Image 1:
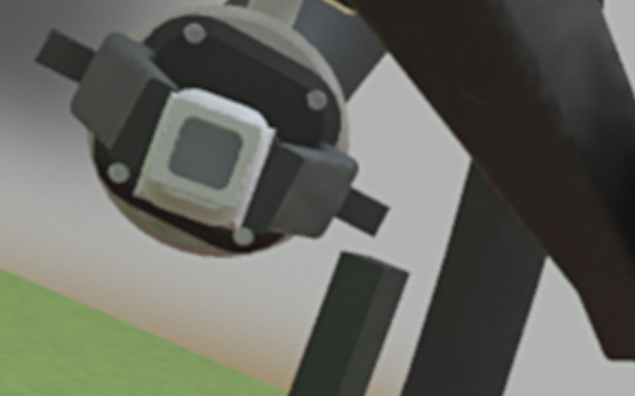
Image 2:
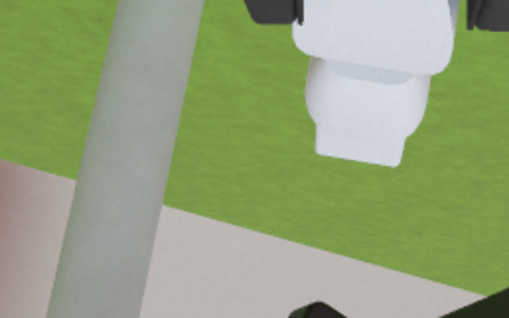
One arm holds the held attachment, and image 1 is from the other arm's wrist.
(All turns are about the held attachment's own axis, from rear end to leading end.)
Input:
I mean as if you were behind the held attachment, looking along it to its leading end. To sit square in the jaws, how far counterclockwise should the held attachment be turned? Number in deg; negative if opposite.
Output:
8.0
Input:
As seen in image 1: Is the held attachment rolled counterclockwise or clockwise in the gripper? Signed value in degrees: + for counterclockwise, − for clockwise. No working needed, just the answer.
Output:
8.0
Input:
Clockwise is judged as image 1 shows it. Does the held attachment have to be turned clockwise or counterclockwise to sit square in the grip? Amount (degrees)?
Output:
8.0° clockwise
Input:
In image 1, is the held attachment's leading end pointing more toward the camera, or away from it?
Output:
toward
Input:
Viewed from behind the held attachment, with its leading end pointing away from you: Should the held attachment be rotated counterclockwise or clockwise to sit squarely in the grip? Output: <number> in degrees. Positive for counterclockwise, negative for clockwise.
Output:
8.0
